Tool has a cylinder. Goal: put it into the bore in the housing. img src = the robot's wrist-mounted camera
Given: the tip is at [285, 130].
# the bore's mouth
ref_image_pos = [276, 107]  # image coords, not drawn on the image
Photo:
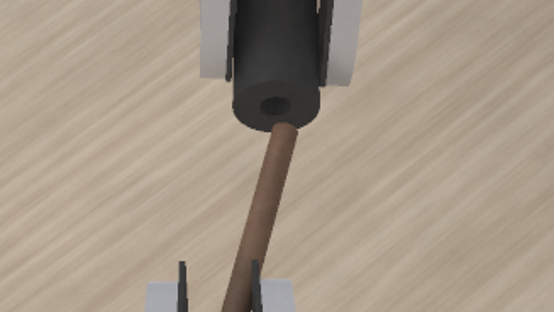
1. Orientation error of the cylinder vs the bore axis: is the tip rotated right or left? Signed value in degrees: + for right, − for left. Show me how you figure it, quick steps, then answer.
Tip at [285, 130]
30 mm back along its center line: [242, 288]
If it were straight, that would be at [285, 295]
The difference has a component of 43.5 px left
At about 6.54 px/mm, that's 43.5 / 6.54 = 6.7 mm
Its back end leans asin(6.7 / 30) = 13° that way, so its tip points right
Answer: 13
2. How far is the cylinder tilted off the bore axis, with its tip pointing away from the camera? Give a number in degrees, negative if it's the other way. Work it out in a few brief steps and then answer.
If it were straight, the cylinder would be seen about 56° from end-on
It's seen about 55° from end-on
Its back end leans 56 - 55 = 1° towards the camera, so its tip points away from the camera
Answer: 1
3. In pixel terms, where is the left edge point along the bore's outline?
[260, 108]
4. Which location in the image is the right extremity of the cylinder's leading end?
[298, 133]
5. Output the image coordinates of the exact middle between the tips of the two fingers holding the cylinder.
[219, 301]
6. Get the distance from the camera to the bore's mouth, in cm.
14.8 cm
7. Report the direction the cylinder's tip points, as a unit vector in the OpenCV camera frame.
[0.25, -0.88, 0.40]
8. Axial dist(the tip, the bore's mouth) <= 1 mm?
No
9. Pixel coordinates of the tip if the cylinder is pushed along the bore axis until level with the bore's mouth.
[285, 108]
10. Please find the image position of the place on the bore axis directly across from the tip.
[276, 130]
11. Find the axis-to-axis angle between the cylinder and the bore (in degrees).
13
